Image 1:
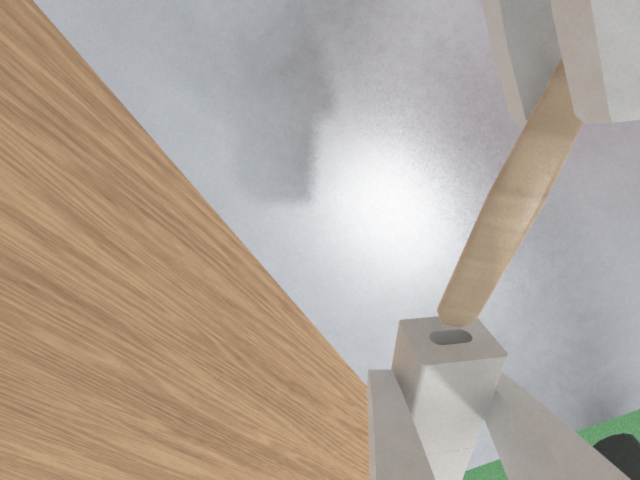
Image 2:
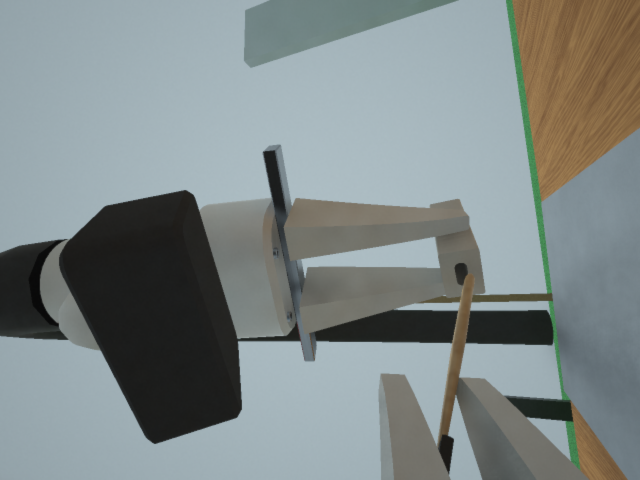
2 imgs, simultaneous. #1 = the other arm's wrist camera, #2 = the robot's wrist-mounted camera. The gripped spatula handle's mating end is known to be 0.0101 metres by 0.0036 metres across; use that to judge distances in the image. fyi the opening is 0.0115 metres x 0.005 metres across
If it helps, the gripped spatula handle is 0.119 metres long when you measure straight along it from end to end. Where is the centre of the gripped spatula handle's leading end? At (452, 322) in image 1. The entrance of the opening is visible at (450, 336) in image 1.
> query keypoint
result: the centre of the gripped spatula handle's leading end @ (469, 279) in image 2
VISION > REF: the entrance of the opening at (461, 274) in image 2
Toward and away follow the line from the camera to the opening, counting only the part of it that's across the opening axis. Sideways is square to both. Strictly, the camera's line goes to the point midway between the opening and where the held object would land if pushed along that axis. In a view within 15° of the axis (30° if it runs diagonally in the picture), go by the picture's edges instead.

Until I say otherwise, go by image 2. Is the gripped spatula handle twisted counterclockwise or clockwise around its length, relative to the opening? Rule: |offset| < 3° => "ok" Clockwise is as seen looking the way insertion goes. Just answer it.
clockwise

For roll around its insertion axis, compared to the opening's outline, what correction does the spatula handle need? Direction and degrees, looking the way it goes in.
Counterclockwise 18°

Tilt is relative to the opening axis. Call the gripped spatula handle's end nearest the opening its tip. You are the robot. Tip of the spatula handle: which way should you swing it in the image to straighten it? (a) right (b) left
b

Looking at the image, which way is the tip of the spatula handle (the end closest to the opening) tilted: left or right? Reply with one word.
right

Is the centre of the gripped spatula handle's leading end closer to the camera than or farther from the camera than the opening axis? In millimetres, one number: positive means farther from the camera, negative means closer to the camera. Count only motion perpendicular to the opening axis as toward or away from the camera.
1.3
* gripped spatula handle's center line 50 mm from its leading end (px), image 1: (541, 147)
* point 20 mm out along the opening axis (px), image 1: (467, 271)
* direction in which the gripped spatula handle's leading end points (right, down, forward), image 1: [-0.06, 0.76, 0.65]
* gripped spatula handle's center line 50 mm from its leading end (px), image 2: (453, 373)
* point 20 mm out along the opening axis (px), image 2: (469, 303)
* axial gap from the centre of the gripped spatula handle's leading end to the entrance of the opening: 2.6 mm
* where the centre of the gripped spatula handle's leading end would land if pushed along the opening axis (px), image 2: (468, 275)
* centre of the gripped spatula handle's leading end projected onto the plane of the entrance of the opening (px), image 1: (450, 330)
